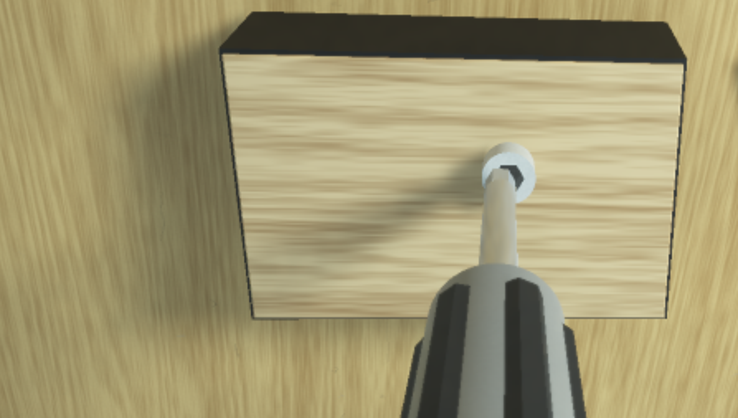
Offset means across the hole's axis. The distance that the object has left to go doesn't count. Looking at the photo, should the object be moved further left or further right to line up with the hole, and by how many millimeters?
Further right, 2.0 mm
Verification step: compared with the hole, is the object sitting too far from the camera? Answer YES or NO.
NO
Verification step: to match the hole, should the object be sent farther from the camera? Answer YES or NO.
YES
